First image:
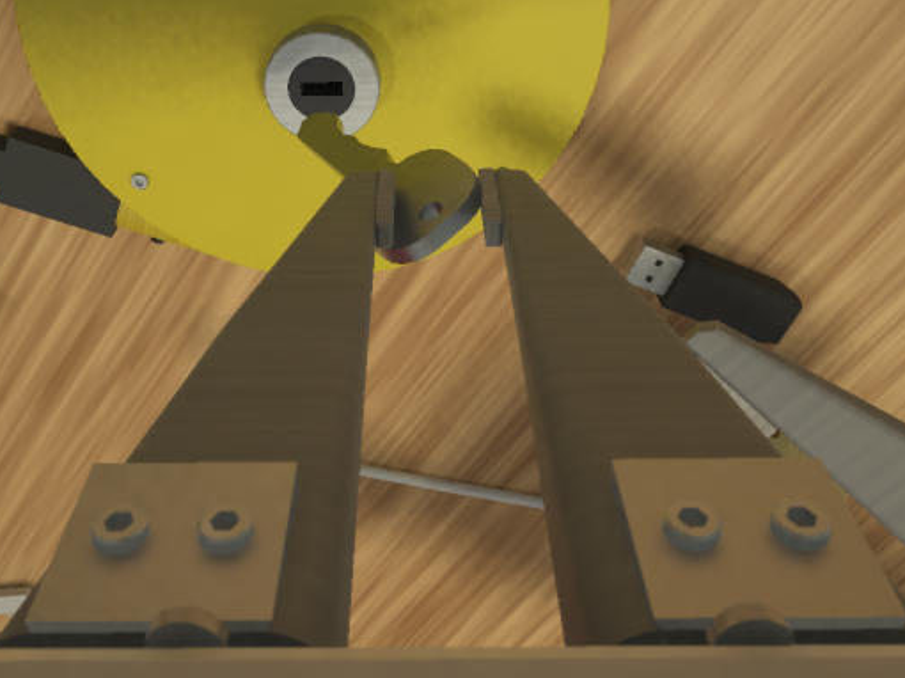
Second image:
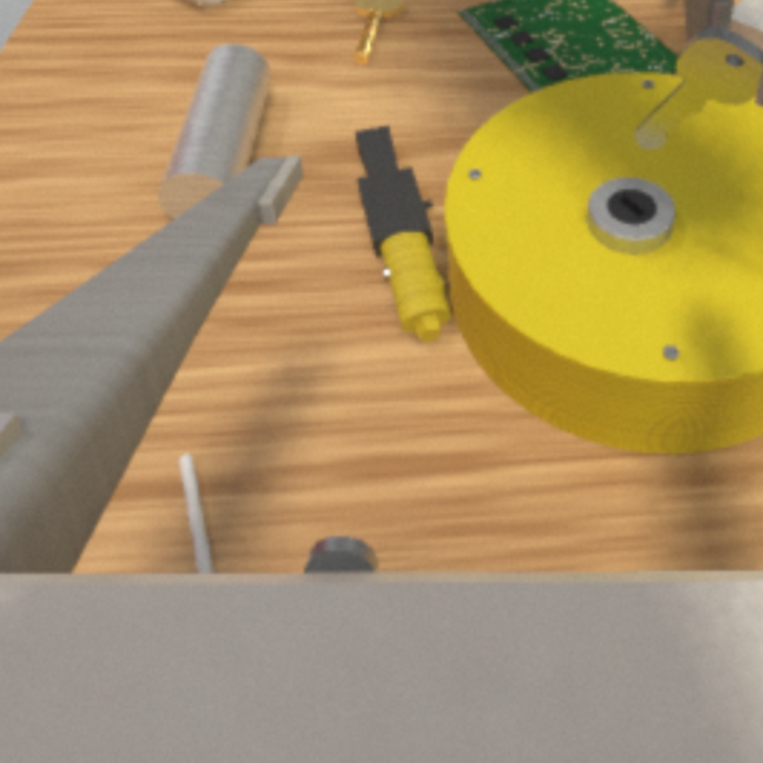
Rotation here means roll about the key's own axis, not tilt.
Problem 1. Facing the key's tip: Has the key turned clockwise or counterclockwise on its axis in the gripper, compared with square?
clockwise

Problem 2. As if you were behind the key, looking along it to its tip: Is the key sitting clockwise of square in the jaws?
no

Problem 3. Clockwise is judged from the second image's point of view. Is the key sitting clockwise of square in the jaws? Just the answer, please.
no
